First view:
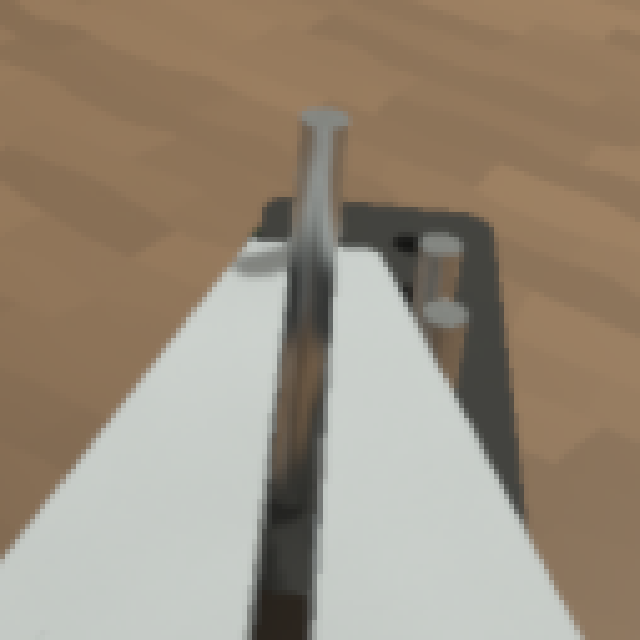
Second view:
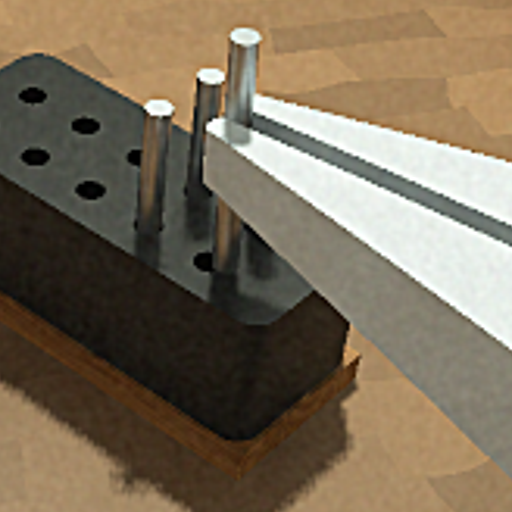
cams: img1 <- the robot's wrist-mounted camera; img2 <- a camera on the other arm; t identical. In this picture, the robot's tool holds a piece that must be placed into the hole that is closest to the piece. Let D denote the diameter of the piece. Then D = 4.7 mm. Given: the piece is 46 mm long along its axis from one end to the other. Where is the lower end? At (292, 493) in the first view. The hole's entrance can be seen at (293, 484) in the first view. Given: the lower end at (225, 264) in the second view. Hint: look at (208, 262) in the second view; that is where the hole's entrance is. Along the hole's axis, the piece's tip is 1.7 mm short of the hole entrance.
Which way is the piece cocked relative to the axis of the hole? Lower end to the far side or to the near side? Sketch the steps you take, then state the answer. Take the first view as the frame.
If it were straight, the piece would be seen about 49° from end-on
It's seen about 50° from end-on
Its upper end leans 50 - 49 = 1° to the far side, so its lower end points to the near side
Final answer: Near side

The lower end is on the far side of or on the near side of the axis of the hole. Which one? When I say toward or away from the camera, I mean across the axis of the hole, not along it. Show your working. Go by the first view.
The first view: lower end at (292, 493), hole at (293, 484)
The second view: lower end at (225, 264), hole at (208, 262)
Let g be the gap along the axis, d the offset away from the first view's camera, and s the offset to the right in the first view
s ≈ 0.0 mm
In the first view it looks -1.0 mm out along the axis: 0.75 g + 0.66 d = -1.0
In the second view it looks 2.8 mm across the axis (right is positive): -0.82 d + 0.58 s = 2.8
Solving: g = 1.7 mm, d = -3.4 mm
Final answer: Near side
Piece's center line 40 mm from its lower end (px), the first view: (319, 177)
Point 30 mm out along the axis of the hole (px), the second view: (226, 122)
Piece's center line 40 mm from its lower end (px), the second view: (242, 70)
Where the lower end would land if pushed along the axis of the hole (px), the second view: (224, 271)
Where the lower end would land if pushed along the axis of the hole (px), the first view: (291, 504)

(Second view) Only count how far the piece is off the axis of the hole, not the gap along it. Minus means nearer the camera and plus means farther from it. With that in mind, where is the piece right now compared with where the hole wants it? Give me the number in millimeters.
-2.0 mm

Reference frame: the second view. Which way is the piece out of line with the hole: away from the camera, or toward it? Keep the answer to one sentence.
It is out of line toward the camera.
